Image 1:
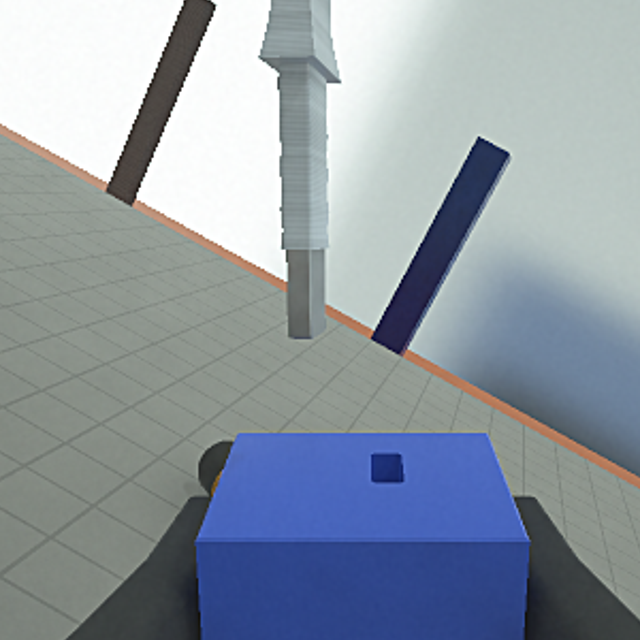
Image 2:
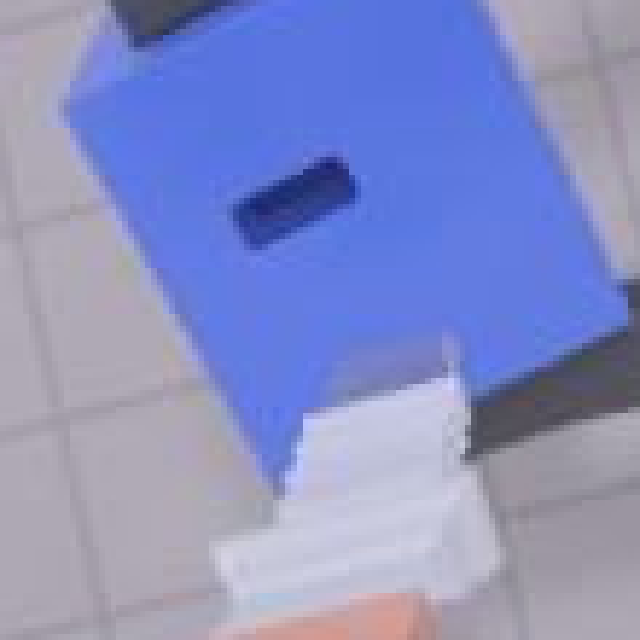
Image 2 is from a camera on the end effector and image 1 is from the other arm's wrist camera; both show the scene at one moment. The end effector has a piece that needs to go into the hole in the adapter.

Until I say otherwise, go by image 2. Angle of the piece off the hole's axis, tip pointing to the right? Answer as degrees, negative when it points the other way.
7.0
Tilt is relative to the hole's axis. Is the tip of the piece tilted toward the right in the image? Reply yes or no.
yes
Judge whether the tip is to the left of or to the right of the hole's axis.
right
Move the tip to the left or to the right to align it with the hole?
left
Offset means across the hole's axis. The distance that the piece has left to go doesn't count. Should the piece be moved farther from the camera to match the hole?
No
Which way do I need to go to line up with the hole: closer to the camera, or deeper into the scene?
Closer to the camera.
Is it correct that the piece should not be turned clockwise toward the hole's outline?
Yes
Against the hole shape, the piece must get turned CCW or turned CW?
CCW
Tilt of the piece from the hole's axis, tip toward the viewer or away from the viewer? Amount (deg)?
toward, 3.7°
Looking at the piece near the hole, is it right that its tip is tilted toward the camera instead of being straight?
Yes
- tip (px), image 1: (307, 334)
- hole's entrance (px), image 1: (387, 467)
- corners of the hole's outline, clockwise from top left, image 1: (370, 453), (401, 453), (404, 483), (371, 483)
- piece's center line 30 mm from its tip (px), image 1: (303, 73)
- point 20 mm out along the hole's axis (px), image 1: (388, 318)
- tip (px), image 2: (400, 363)
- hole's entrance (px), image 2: (294, 202)
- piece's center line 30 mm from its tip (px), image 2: (357, 551)
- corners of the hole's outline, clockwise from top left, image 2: (226, 208), (338, 151), (363, 197), (251, 254)
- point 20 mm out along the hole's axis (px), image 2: (292, 274)
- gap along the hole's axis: 18.9 mm
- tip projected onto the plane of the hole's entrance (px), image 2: (392, 288)
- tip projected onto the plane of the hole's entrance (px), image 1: (310, 479)
